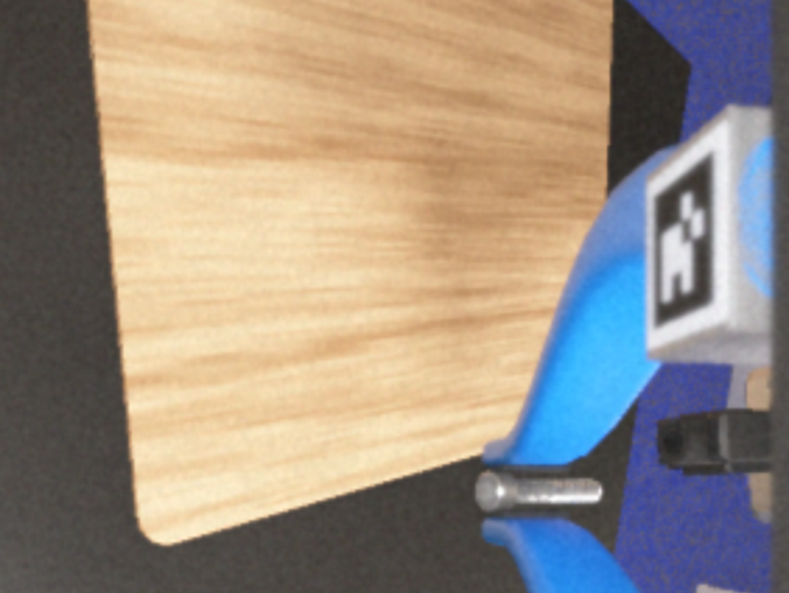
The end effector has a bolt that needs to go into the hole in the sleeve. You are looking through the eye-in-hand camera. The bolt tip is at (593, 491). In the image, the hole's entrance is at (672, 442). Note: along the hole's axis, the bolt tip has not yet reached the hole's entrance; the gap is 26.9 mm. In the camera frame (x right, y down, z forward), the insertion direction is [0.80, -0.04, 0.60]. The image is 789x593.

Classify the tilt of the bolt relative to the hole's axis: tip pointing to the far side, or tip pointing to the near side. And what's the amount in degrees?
1 deg to the far side
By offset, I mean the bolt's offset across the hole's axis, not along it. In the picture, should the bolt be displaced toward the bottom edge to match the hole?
No
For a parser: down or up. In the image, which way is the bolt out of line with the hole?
down
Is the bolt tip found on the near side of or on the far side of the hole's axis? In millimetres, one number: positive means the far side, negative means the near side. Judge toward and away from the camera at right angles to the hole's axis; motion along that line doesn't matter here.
-0.6
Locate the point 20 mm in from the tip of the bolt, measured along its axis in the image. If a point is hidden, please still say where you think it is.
(525, 491)
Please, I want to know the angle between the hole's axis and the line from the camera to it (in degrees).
39
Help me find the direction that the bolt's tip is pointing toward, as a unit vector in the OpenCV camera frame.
[0.79, 0.00, 0.61]
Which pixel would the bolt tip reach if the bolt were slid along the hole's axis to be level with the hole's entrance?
(675, 487)
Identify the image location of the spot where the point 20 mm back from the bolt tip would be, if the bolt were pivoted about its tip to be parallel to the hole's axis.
(524, 495)
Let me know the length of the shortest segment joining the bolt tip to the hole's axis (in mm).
10.5
